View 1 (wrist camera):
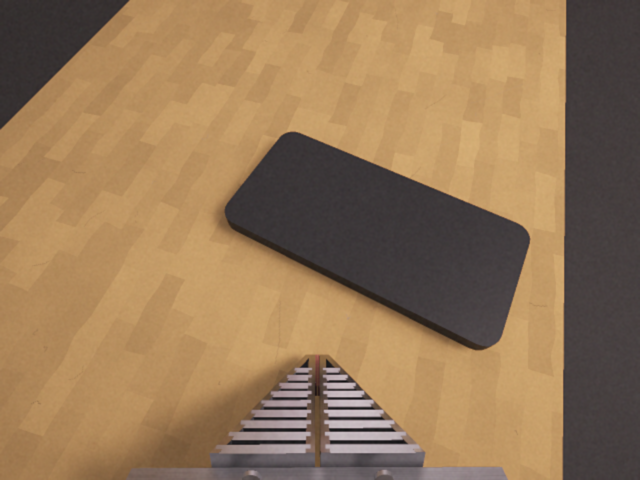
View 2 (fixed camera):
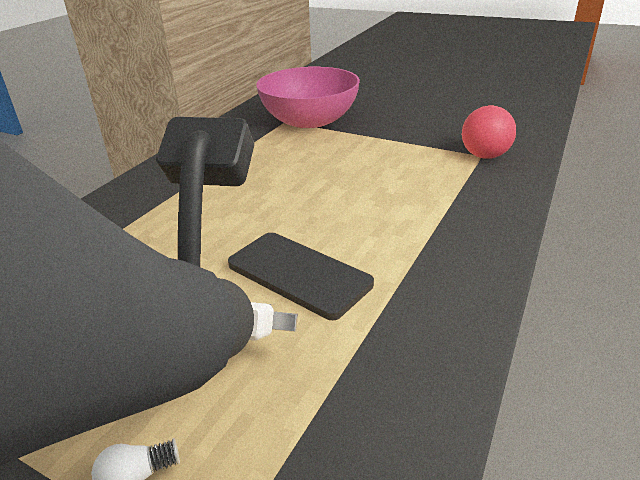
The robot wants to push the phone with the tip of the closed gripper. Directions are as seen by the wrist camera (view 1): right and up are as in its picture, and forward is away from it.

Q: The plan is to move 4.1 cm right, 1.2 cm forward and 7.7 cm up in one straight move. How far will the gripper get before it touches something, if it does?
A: All the way

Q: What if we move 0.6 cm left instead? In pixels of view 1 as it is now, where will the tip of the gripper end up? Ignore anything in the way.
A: [302, 359]

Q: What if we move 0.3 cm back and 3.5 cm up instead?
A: [317, 273]
